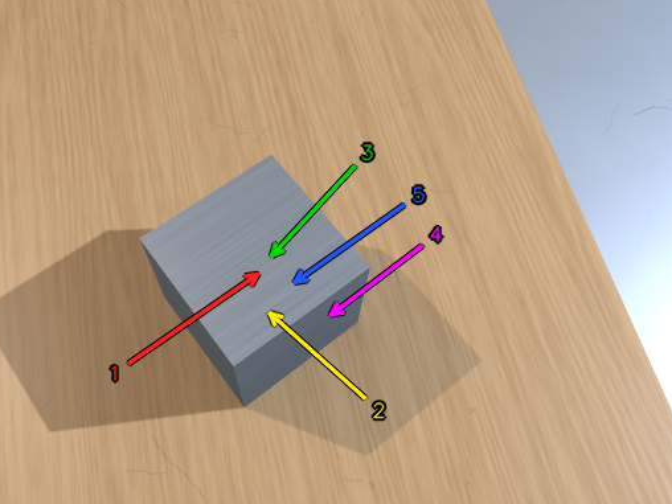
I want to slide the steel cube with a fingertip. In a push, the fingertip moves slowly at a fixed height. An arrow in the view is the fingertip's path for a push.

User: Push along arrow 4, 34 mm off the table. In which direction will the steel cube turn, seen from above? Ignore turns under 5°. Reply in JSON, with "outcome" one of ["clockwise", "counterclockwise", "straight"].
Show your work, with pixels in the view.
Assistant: The push goes from (421, 246) to (331, 314).
In the view, it goes mostly left.
The center of mass is at (257, 283). Projected to the push's height, it's at (256, 275).
The push's line passes below the center of mass.
Pushing left, below the center of mass, turns it clockwise.
Answer: {"outcome": "clockwise"}
